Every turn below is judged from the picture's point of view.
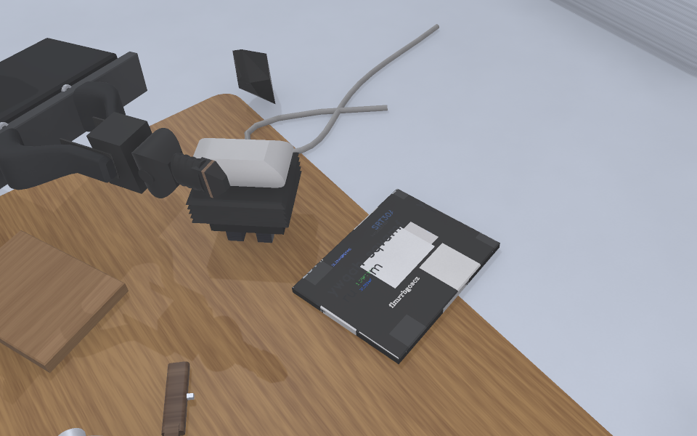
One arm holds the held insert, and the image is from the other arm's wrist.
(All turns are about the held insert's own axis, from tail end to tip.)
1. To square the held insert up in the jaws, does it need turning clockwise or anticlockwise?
Clockwise
